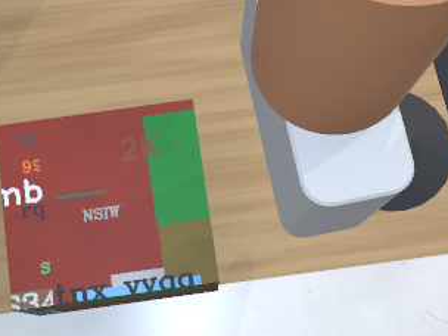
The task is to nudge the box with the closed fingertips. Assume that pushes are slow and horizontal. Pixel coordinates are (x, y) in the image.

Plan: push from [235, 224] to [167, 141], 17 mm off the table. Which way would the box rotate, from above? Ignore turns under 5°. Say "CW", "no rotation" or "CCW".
CCW
